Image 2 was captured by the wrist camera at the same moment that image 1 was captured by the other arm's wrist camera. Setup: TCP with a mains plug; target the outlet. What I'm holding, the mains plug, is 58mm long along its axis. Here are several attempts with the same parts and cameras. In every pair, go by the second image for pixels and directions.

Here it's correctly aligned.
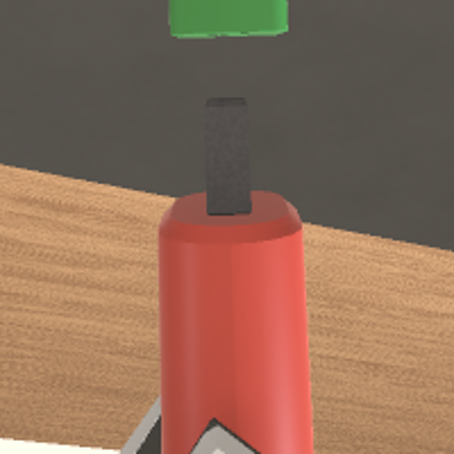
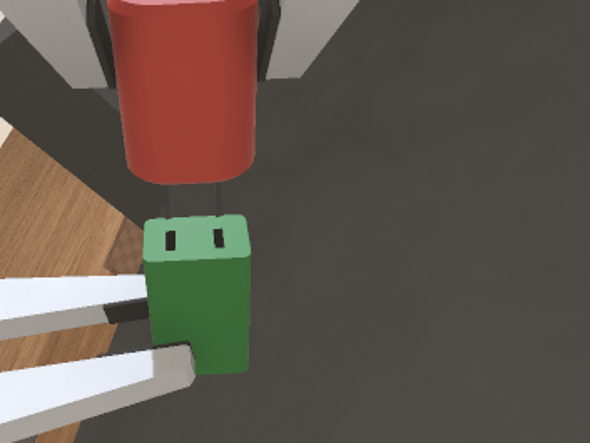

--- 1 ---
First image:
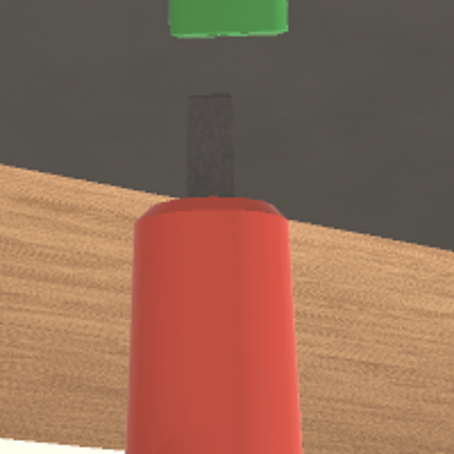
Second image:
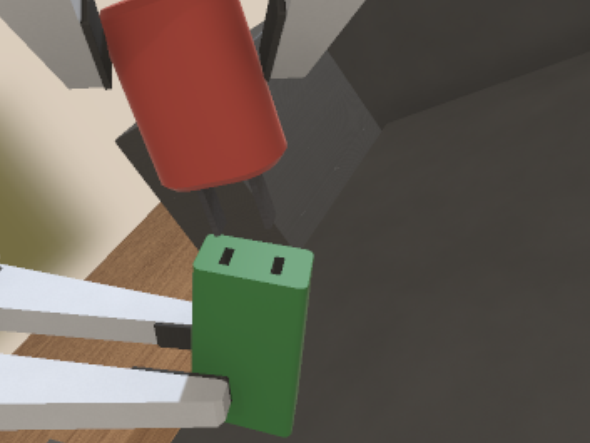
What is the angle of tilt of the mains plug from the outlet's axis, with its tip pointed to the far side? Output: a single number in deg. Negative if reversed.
-3

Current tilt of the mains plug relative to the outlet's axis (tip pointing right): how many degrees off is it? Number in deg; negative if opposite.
21

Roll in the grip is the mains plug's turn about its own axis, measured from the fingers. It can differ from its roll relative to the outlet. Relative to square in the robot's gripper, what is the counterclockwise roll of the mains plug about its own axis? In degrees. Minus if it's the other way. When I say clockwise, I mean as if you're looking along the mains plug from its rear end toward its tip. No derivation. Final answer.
-20

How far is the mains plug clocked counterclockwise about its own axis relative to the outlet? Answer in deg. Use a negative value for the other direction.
-1

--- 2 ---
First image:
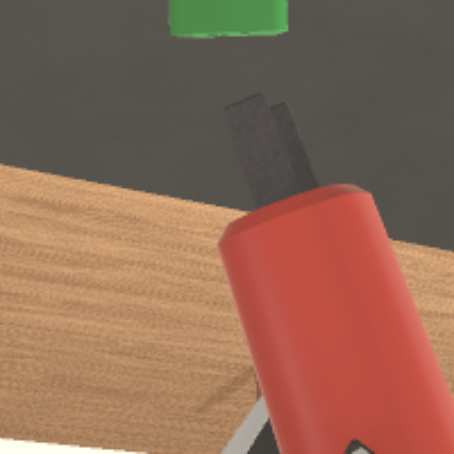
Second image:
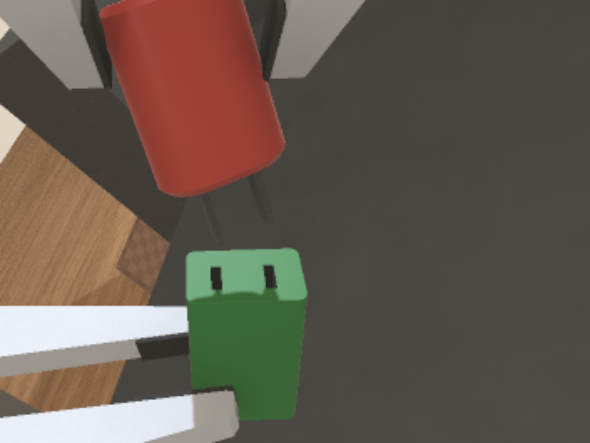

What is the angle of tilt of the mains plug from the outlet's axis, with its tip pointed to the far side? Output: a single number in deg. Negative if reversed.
-16

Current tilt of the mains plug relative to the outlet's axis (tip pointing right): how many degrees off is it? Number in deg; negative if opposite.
17

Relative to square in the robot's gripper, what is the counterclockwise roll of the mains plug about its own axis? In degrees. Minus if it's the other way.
14

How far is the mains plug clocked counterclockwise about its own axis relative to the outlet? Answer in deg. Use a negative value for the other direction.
18

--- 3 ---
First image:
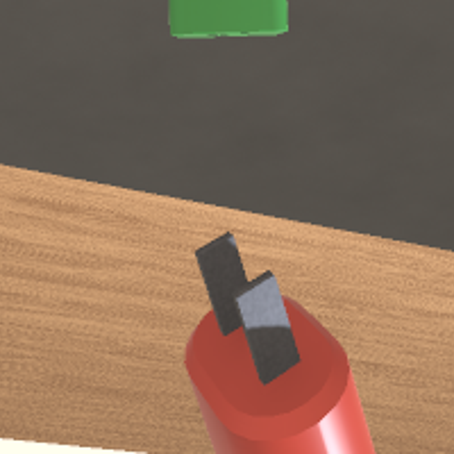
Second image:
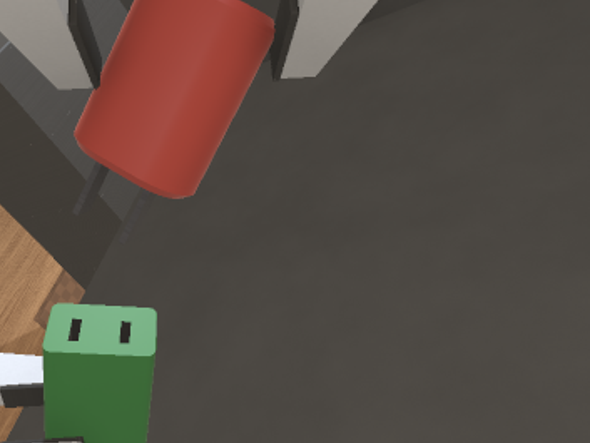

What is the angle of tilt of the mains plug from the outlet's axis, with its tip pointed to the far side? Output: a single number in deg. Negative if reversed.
-13

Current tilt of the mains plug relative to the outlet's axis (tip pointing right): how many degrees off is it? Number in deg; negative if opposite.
-22

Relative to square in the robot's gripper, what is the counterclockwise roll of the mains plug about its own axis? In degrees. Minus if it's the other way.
-19

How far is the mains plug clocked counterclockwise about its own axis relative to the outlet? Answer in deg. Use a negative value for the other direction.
-24
